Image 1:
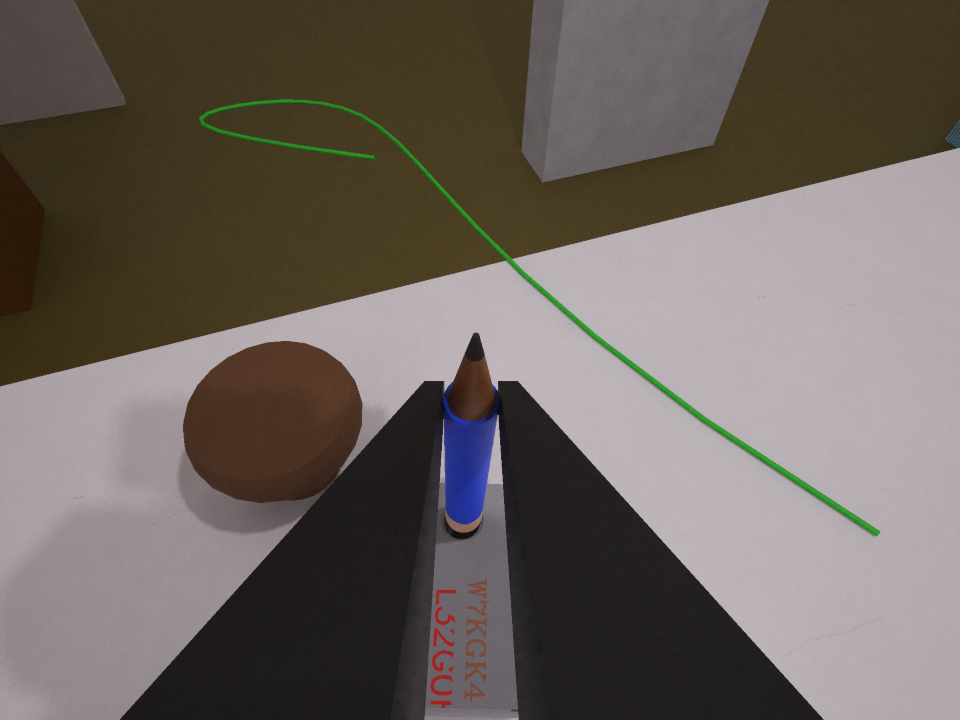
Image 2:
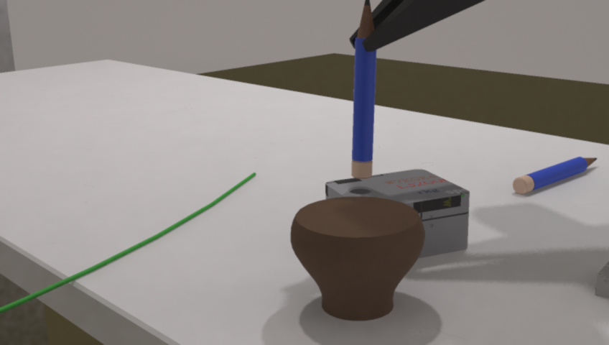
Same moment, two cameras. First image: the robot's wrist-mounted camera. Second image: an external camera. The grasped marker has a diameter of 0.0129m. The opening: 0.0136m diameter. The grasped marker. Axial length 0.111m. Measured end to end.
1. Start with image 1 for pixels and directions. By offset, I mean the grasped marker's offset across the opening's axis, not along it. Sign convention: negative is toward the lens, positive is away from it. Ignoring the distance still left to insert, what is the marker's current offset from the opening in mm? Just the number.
-1.3
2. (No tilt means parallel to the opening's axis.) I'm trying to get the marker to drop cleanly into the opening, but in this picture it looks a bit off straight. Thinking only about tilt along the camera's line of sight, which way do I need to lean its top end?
Away from the camera
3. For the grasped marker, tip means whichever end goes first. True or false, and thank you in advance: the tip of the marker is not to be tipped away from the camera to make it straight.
True
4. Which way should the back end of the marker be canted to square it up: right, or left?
It should be canted left.
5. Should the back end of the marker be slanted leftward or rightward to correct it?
It should be slanted leftward.
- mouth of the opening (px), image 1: (462, 520)
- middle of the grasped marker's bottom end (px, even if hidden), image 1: (463, 515)
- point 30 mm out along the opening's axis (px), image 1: (460, 487)
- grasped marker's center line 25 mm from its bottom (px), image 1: (465, 490)
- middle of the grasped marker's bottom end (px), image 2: (361, 176)
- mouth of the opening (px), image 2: (360, 190)
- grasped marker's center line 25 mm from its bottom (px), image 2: (362, 137)
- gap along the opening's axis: 8.3 mm
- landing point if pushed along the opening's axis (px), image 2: (361, 189)
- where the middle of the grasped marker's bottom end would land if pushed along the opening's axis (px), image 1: (463, 523)
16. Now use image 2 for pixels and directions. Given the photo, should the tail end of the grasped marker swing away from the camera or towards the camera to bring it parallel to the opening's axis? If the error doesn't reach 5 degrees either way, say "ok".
ok
